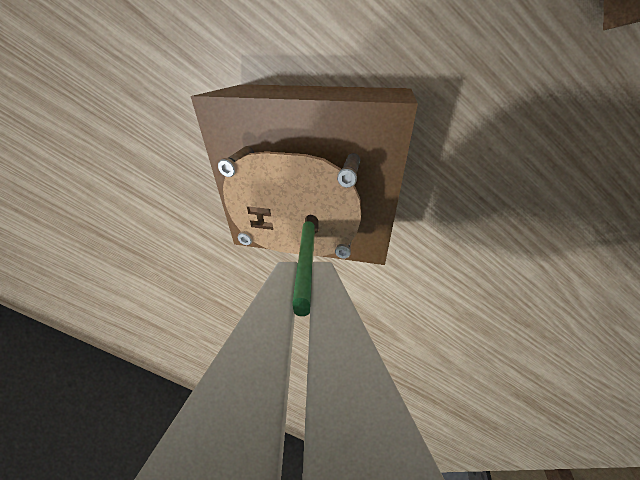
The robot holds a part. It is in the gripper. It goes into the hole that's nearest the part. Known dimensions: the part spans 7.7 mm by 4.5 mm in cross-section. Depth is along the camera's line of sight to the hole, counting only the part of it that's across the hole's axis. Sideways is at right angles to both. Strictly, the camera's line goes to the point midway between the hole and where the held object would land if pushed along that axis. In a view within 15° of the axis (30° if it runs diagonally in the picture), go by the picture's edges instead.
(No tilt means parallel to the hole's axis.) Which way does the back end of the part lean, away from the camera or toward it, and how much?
Toward the camera, 5 degrees.
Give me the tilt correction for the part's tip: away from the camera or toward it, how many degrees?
Toward the camera, 5°
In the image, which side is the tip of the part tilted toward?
Left
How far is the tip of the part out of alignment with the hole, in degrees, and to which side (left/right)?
11 degrees, left
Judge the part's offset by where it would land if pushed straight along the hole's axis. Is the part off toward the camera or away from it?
away
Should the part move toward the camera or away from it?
toward
